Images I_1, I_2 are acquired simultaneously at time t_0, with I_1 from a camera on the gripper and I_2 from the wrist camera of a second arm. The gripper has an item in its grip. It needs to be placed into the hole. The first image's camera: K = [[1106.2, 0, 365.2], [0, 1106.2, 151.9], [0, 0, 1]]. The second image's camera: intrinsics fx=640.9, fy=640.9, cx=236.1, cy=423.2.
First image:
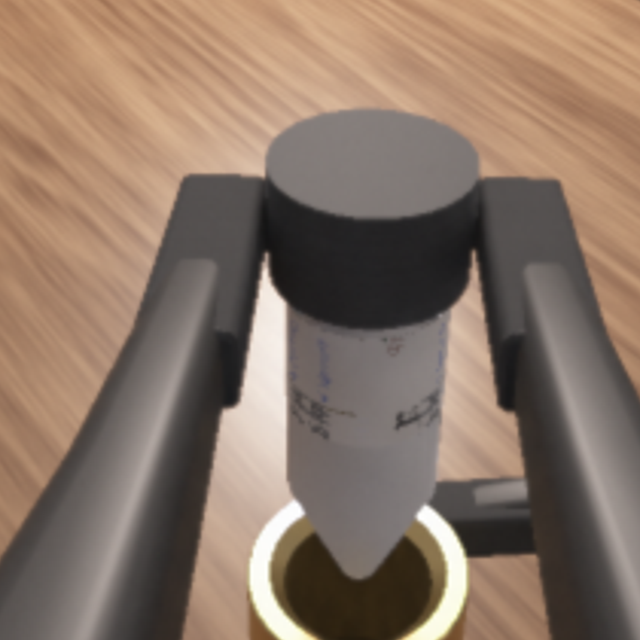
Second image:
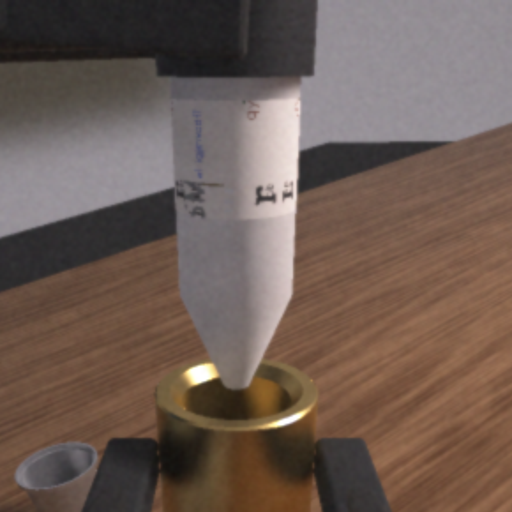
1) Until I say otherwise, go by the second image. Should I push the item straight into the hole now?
Yes. It's lined up and straight, so slide it straight in.

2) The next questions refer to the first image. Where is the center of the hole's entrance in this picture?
[358, 568]

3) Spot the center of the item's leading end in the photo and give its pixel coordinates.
[358, 563]

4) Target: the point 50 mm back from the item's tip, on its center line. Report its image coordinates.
[370, 239]

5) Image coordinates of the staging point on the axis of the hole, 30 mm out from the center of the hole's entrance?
[364, 390]

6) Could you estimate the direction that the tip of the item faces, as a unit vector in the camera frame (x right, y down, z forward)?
[-0.03, 0.86, 0.50]

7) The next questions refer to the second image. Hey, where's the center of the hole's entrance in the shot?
[236, 388]

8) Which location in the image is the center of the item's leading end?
[236, 383]

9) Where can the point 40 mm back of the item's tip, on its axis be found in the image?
[235, 129]

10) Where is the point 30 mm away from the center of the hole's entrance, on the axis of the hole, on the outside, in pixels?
[235, 209]

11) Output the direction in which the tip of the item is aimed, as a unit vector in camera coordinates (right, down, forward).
[0.00, 0.87, 0.49]

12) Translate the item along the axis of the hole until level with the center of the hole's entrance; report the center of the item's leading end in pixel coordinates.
[236, 388]

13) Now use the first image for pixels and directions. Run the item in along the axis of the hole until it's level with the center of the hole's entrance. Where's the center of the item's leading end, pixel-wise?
[358, 568]
